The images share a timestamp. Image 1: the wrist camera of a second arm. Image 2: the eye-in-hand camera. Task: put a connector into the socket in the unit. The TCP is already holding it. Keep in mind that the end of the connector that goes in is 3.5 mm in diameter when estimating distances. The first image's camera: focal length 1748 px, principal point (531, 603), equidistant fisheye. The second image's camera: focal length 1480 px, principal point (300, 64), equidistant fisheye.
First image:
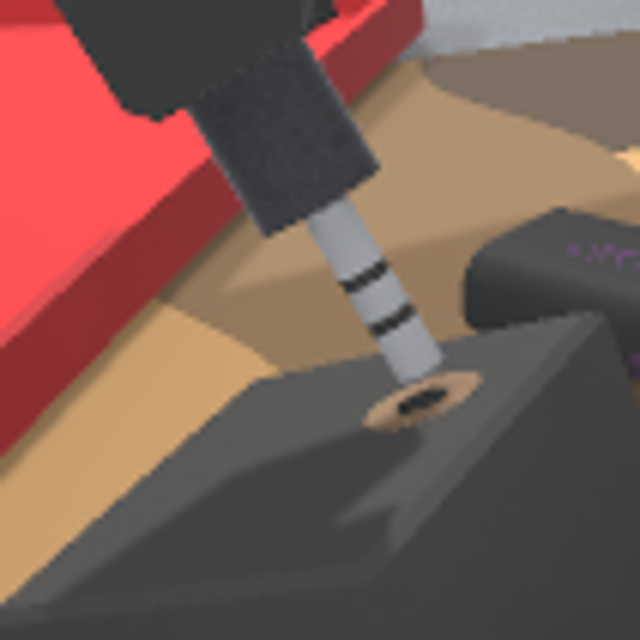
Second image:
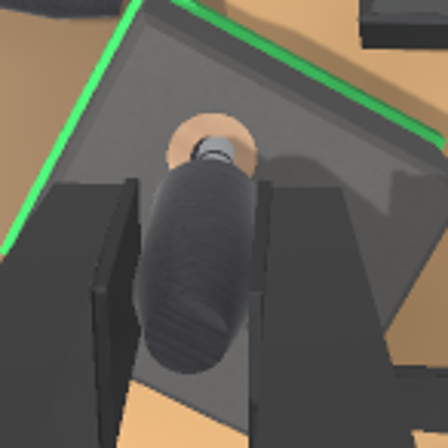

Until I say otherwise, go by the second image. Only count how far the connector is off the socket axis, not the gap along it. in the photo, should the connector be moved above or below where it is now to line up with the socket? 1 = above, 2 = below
2

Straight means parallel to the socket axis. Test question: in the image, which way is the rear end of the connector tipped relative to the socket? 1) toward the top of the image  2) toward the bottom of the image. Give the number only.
2

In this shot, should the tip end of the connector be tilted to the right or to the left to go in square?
It should be tilted to the left.
